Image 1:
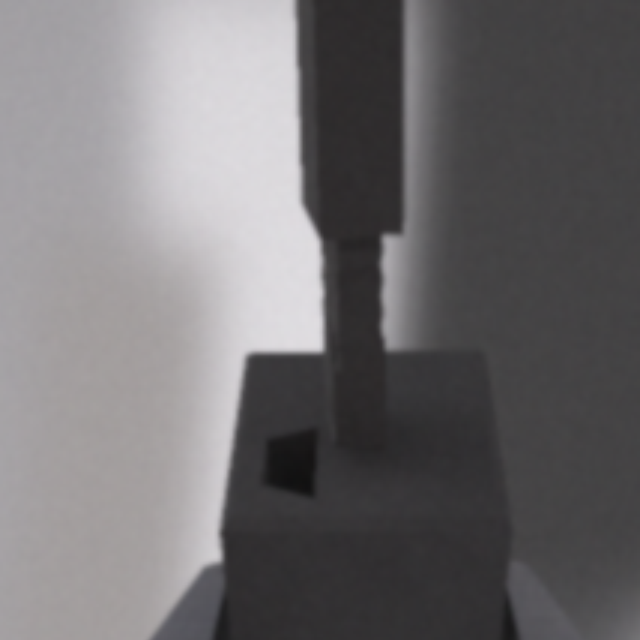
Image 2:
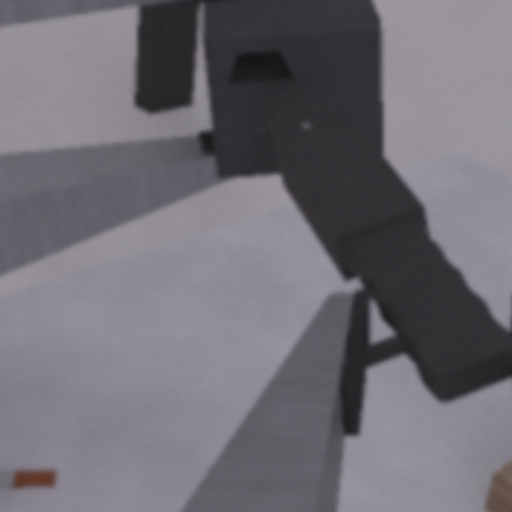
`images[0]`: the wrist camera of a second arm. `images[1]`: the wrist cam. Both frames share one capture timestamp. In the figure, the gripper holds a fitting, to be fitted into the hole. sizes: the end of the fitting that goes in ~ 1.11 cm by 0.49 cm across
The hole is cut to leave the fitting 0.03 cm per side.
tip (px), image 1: (353, 431)
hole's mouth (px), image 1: (290, 461)
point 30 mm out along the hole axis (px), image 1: (273, 183)
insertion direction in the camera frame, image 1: [0.03, 0.76, 0.65]
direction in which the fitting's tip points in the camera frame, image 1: [0.03, 0.87, 0.48]
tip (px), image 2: (282, 102)
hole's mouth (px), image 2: (259, 67)
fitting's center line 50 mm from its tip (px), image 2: (376, 232)
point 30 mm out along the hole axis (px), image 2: (268, 138)
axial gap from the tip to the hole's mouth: 1.3 mm
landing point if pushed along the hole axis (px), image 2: (282, 99)
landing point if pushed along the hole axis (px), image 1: (353, 440)
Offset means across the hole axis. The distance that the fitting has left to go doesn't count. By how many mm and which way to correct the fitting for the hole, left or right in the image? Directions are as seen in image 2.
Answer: 3.1 mm left
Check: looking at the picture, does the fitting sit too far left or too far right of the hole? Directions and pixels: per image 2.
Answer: Too far right
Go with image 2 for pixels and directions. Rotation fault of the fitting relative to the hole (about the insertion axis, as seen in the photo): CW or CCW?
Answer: CCW
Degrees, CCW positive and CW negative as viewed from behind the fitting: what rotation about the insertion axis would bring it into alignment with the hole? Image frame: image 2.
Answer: -10°
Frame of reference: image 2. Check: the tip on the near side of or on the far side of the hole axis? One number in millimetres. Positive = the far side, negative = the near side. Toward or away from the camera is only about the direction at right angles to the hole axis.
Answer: 6.7
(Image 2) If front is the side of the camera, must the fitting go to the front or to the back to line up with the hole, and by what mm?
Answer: To the front, 6.7 mm.
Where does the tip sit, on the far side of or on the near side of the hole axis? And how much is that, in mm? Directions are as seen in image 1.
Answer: far side, 3.1 mm
